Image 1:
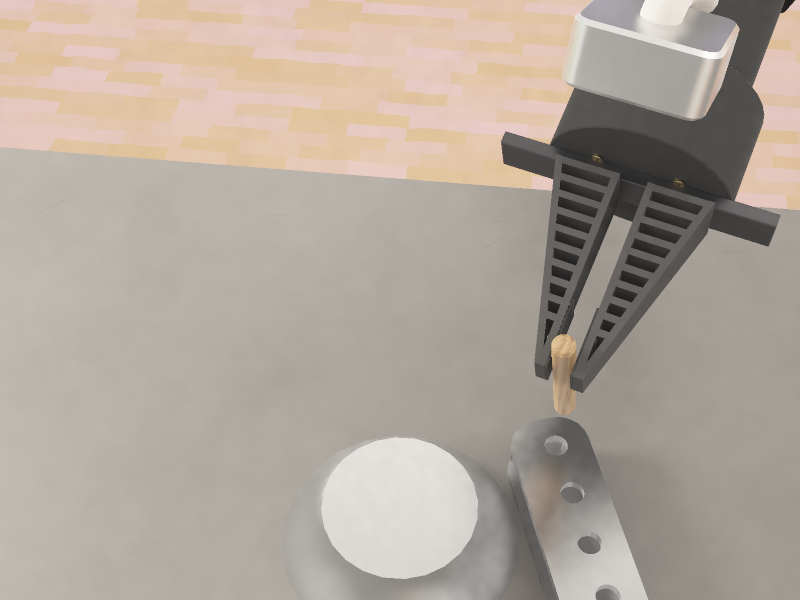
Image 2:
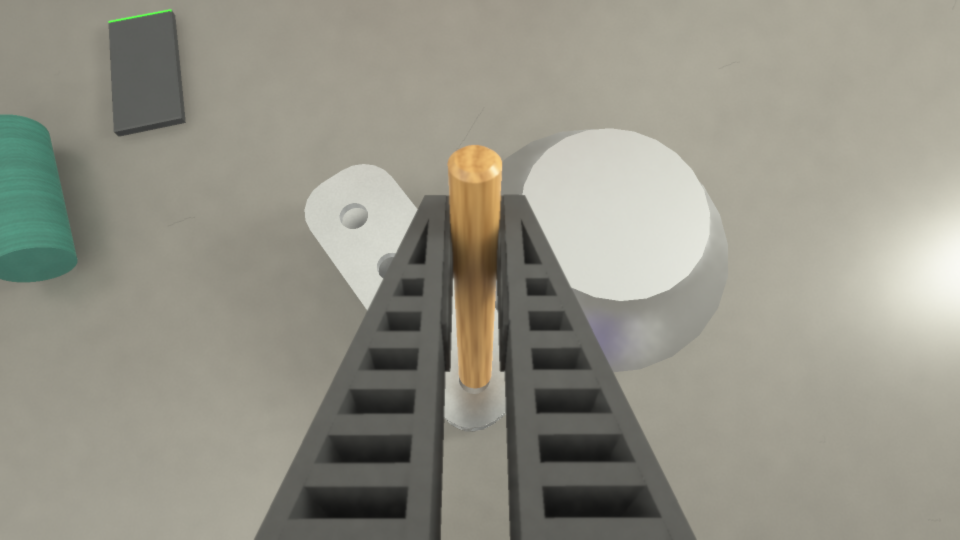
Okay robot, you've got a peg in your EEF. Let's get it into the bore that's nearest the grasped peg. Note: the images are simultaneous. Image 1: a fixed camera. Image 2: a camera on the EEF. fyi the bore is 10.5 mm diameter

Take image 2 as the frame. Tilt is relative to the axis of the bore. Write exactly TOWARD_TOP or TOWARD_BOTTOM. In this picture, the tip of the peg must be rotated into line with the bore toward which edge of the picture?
TOWARD_TOP

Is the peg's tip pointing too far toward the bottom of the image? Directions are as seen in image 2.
Yes

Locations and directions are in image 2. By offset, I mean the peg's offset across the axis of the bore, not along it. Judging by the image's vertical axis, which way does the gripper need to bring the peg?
Up

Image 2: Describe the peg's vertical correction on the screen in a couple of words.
Move it up
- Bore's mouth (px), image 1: (556, 445)
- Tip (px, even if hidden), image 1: (564, 405)
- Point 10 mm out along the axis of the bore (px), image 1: (558, 433)
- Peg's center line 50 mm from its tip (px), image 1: (564, 370)
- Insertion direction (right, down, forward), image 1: [0.01, 0.62, 0.78]
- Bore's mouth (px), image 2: (474, 377)
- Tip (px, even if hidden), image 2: (475, 375)
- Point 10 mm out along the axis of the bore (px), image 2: (474, 373)
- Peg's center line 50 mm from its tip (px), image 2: (474, 268)
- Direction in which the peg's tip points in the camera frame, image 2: [0.00, 0.61, 0.79]
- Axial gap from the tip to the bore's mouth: 28.8 mm
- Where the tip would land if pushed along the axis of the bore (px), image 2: (475, 387)
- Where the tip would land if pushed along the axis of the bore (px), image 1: (557, 439)

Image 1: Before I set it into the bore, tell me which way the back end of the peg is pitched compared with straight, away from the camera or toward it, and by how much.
Toward the camera by 18°

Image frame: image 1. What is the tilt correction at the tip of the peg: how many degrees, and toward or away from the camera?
18° toward the camera
